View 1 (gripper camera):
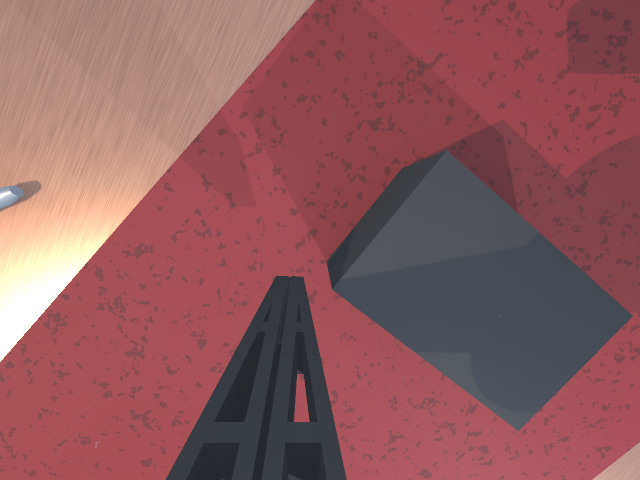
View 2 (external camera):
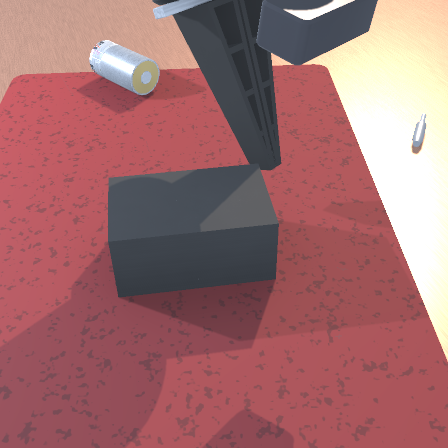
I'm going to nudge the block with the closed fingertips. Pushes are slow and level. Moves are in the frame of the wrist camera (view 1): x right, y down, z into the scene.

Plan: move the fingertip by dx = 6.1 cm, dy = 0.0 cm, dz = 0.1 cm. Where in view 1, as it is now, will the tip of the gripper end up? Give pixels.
(440, 292)

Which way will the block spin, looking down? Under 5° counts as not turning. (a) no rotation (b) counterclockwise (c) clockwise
c

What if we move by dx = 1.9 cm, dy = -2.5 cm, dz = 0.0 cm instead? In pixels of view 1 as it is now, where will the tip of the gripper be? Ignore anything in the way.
(337, 232)

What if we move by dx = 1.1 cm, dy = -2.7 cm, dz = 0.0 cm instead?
(318, 227)
